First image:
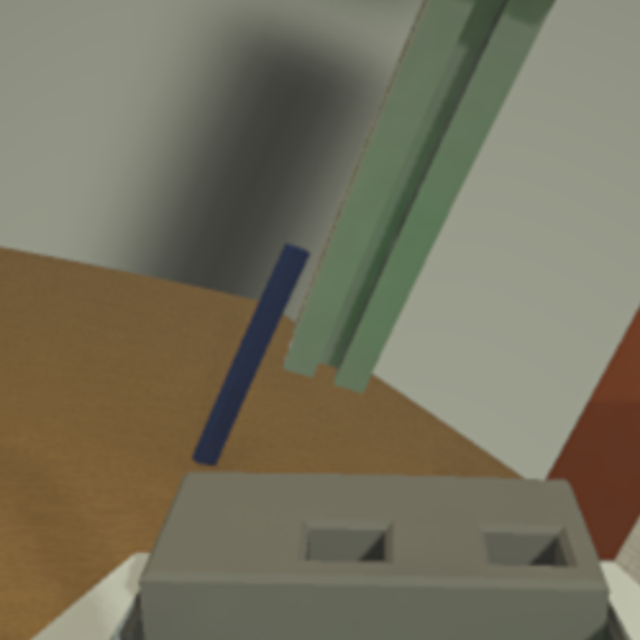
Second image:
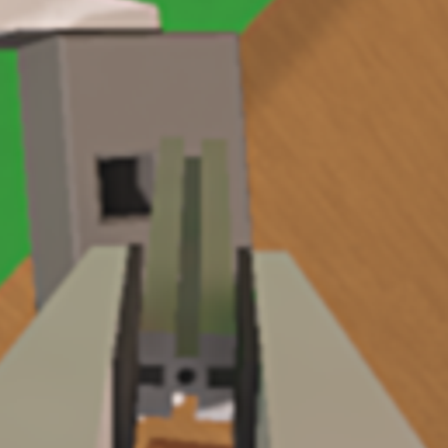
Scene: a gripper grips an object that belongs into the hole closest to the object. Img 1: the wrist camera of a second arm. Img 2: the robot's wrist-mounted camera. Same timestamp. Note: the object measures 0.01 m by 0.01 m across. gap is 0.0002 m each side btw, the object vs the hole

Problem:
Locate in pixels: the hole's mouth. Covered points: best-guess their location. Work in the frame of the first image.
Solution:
[346, 540]

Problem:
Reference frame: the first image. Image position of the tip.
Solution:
[329, 353]

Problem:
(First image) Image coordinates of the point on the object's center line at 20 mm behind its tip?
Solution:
[381, 230]

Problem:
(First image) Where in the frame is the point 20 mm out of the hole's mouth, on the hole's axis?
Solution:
[347, 397]

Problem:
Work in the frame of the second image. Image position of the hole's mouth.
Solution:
[129, 186]

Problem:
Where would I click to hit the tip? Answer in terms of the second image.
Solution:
[192, 169]

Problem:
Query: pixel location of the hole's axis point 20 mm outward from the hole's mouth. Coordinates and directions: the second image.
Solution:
[181, 184]

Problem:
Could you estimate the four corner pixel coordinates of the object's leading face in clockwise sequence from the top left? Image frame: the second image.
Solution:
[160, 136], [226, 139], [223, 202], [158, 199]

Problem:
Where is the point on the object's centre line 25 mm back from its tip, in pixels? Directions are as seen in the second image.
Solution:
[190, 226]

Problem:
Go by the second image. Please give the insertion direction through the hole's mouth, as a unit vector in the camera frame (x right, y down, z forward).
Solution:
[-0.44, -0.07, 0.89]

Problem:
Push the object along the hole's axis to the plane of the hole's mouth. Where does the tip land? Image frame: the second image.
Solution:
[123, 173]

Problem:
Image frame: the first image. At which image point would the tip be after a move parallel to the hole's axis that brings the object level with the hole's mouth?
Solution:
[329, 542]

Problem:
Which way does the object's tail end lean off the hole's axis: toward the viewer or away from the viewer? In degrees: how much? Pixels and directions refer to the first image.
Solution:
29 degrees toward

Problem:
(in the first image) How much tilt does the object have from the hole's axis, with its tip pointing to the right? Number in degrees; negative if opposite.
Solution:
-16

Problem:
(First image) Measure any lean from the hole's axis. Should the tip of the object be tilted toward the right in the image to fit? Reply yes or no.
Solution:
yes
